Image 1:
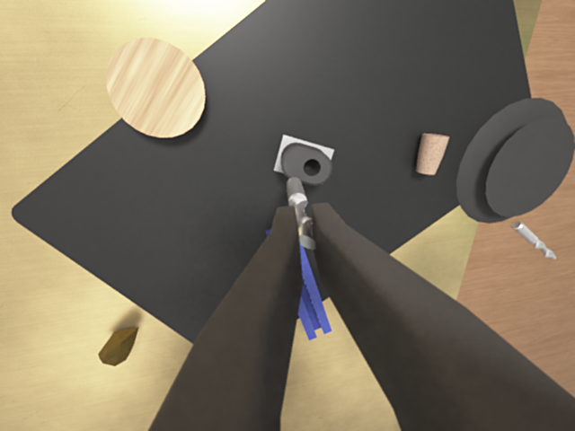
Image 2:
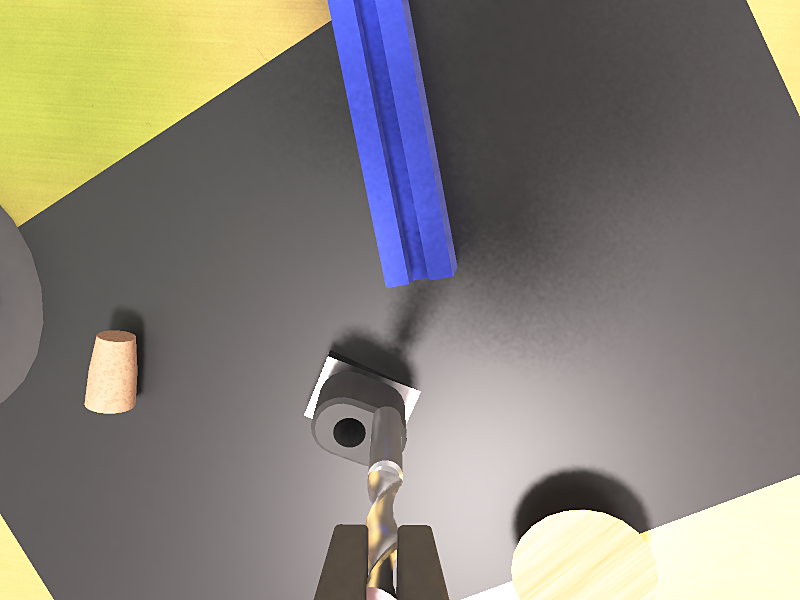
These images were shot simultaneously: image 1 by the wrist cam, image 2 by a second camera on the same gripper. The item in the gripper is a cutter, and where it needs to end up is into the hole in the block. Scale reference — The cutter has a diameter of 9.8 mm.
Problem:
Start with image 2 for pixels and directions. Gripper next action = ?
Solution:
Shift the cutter 12.5 mm left and 9.3 mm farther from the camera. Then push it straight in.
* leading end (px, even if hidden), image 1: (293, 184)
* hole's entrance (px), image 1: (312, 167)
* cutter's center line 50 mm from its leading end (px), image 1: (299, 210)
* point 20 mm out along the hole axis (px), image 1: (315, 174)
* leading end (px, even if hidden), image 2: (386, 418)
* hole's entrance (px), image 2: (349, 432)
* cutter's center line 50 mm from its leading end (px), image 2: (384, 503)
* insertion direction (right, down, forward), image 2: [-0.02, -0.26, 0.97]
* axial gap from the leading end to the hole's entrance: 5.6 mm
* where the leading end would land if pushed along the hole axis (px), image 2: (386, 411)
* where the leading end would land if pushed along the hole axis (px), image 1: (293, 182)
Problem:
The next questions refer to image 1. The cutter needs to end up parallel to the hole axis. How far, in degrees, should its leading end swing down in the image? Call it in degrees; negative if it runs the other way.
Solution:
1
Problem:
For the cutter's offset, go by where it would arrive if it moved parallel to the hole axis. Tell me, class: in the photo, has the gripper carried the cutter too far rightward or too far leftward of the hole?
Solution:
It has carried it too far leftward.
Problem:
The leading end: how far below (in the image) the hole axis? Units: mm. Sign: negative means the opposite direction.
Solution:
9.6
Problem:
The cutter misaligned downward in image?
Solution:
Yes
